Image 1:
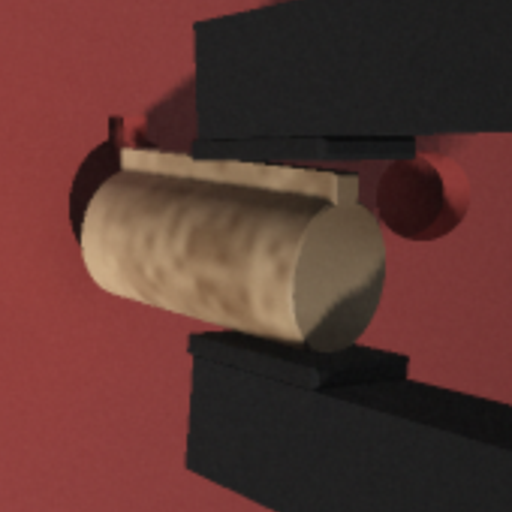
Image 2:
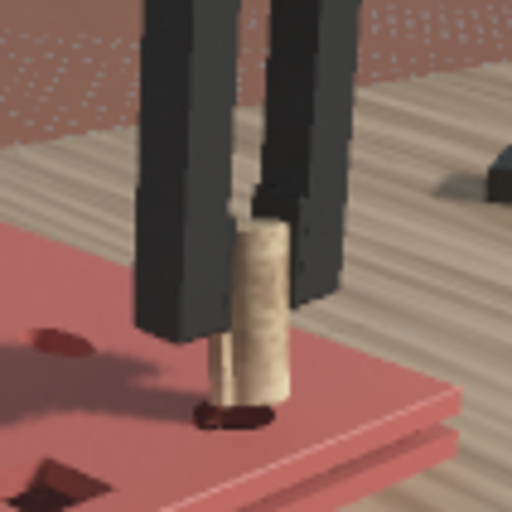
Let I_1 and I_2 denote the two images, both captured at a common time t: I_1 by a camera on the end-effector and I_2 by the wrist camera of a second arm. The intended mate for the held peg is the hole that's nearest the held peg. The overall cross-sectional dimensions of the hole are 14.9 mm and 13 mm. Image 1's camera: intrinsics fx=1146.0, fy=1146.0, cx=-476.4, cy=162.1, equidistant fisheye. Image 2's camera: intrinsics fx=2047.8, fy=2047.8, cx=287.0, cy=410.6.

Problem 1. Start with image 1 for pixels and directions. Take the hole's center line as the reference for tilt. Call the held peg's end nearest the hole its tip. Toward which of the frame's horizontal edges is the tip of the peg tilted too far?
Toward the top edge

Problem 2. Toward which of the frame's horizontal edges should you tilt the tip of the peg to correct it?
Toward the bottom edge

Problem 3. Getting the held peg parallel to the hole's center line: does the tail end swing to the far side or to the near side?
Near side

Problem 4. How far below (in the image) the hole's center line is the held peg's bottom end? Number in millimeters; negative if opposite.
2.6

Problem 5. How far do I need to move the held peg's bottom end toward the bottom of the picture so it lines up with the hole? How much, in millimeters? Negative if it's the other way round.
-2.6

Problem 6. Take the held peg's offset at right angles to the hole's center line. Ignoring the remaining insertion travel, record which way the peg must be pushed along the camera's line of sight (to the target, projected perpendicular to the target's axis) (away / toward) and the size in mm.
Away, 0.8 mm

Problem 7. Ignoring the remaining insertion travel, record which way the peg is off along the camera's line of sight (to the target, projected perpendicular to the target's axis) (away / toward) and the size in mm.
Toward, 0.8 mm

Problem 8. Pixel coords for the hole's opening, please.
(128, 204)

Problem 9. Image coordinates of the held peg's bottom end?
(129, 232)

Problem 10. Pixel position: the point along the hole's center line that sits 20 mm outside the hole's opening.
(243, 212)

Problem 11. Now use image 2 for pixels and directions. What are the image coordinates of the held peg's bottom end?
(251, 398)

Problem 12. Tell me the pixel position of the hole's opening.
(234, 413)

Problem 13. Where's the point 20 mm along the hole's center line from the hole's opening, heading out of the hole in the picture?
(240, 291)

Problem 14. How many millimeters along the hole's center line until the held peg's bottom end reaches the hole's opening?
2.2 mm

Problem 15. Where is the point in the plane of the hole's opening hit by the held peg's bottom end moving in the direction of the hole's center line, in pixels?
(250, 411)

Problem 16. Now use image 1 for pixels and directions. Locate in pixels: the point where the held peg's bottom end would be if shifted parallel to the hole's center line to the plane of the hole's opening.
(118, 230)

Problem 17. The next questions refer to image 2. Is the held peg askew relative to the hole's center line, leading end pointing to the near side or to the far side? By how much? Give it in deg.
10° to the near side
